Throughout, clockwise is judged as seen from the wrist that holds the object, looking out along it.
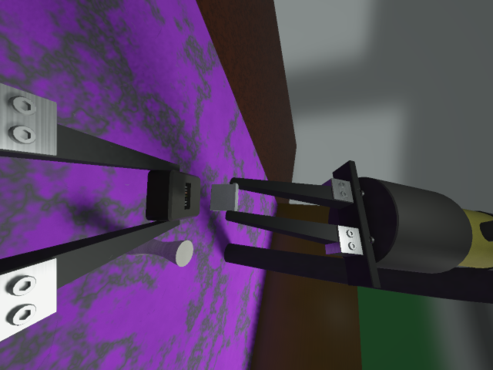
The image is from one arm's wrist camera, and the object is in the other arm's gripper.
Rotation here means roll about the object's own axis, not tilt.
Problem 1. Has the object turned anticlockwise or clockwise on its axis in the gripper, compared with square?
Anticlockwise

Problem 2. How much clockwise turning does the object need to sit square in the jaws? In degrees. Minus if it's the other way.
16
